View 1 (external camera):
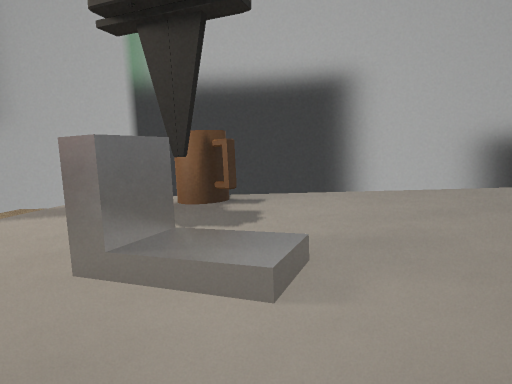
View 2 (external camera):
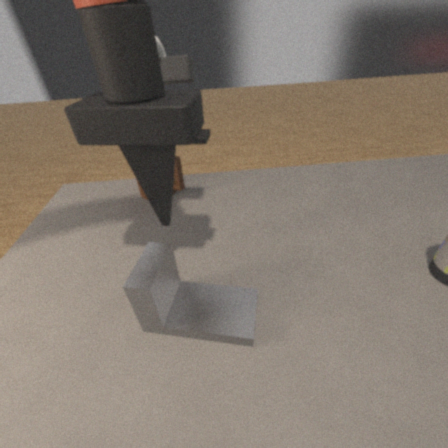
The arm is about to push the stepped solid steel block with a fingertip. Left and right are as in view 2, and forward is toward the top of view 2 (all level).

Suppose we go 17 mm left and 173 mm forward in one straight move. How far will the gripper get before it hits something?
About 142 mm
